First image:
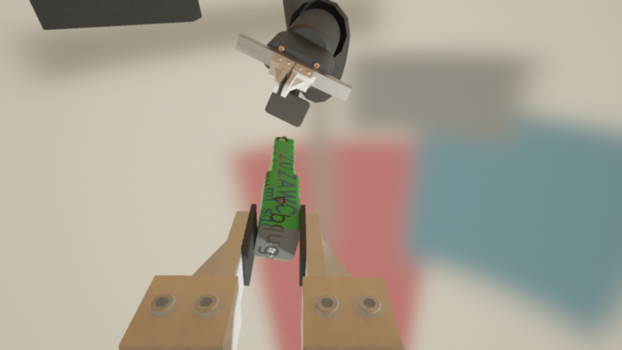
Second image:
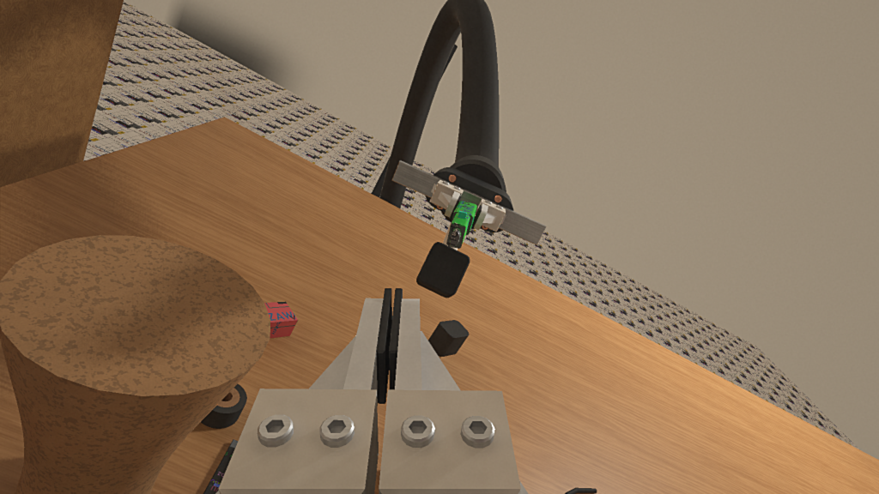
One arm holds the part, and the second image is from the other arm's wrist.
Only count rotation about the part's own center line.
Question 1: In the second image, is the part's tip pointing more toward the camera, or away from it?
toward

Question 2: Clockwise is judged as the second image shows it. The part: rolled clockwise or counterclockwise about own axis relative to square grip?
counterclockwise

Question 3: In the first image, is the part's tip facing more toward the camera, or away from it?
away

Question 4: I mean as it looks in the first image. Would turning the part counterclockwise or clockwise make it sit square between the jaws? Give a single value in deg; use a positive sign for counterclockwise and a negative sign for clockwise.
11

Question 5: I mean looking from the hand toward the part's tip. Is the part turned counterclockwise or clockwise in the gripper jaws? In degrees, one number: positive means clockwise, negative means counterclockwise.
11

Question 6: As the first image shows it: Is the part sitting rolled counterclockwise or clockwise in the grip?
clockwise
